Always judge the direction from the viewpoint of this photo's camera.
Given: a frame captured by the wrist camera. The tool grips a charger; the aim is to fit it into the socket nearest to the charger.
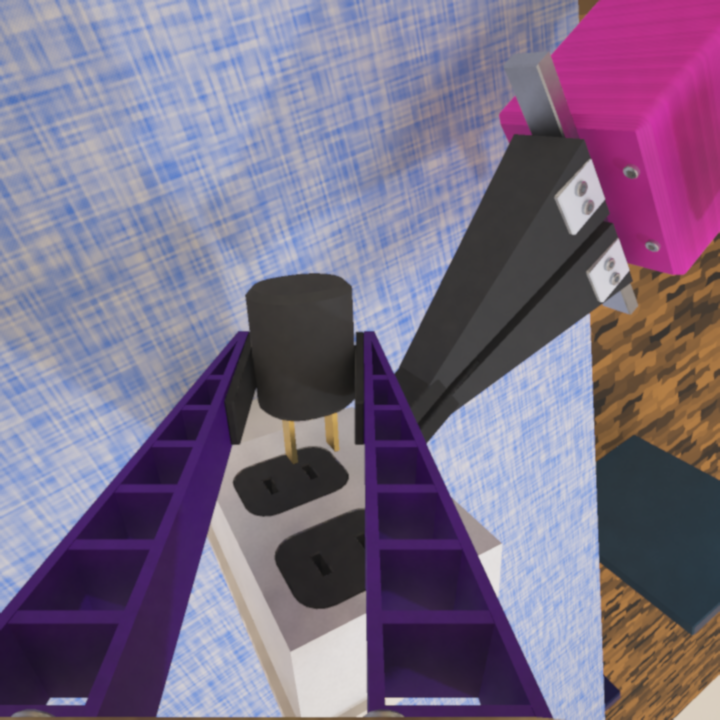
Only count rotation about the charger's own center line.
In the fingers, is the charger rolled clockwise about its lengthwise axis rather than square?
No
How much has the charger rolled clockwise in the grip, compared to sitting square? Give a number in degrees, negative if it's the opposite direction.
-26
